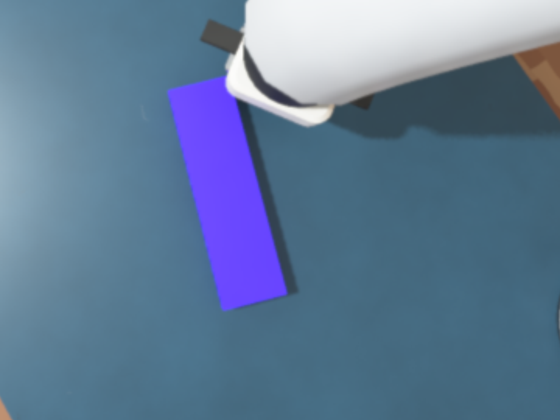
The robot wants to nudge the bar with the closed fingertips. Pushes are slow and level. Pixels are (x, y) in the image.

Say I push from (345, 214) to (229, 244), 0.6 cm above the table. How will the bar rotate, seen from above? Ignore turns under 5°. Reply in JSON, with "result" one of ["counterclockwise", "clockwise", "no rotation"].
{"result": "clockwise"}
